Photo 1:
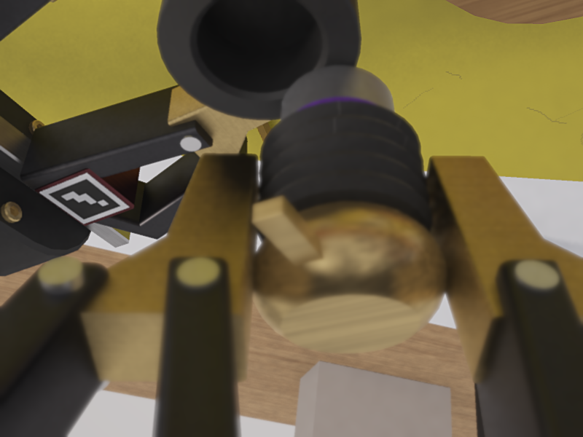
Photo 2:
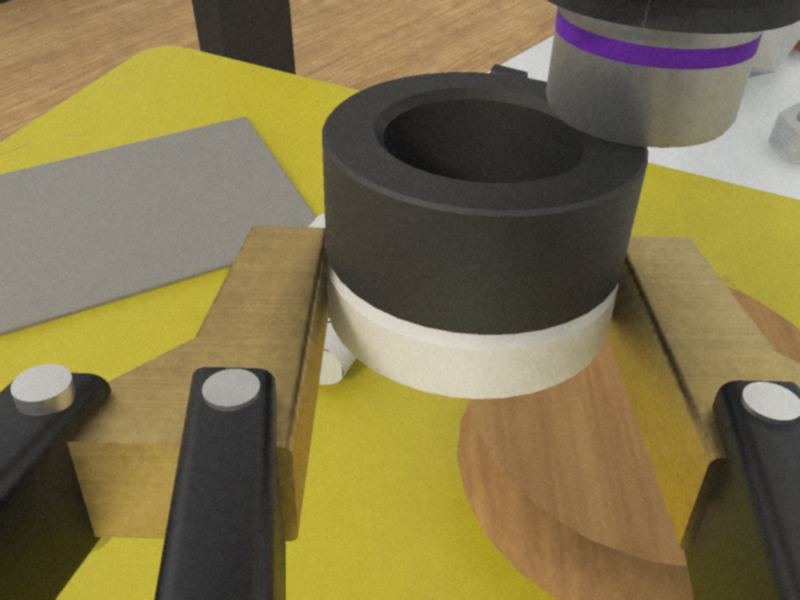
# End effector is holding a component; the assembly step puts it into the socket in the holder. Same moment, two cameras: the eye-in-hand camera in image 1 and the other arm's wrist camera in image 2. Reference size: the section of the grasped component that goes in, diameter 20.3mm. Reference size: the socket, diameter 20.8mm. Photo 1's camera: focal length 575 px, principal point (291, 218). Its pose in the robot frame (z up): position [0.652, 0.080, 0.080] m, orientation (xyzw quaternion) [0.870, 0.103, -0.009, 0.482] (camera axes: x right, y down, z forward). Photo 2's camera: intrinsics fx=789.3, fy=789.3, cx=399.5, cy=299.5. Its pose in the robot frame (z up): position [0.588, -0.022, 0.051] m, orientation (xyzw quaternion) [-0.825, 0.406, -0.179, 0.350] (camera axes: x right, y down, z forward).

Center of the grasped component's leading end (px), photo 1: (336, 106)
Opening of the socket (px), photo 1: (259, 49)
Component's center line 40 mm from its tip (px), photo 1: (348, 305)
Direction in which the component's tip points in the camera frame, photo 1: [0.00, -0.82, 0.57]
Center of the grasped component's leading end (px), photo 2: (637, 108)
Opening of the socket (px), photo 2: (483, 130)
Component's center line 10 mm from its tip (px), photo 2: (657, 16)
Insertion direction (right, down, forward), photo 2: [-0.03, 0.80, 0.60]
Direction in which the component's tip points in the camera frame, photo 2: [-0.03, 0.80, 0.60]
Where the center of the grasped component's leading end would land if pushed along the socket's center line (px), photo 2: (637, 110)
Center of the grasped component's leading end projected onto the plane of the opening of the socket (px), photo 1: (336, 106)

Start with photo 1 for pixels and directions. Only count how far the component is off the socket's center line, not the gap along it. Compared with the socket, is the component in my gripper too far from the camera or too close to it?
It's too far from the camera.

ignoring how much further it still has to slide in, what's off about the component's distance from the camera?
it's too far

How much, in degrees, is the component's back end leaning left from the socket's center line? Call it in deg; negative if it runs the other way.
0

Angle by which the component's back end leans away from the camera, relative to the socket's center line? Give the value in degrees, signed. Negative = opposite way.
0

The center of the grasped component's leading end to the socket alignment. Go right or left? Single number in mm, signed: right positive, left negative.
-13.2

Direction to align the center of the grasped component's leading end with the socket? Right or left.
Left

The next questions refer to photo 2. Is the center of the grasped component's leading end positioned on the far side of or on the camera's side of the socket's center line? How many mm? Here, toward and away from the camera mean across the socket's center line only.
Far side, 10.0 mm

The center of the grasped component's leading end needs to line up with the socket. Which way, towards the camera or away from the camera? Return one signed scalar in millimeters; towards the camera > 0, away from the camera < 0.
10.0
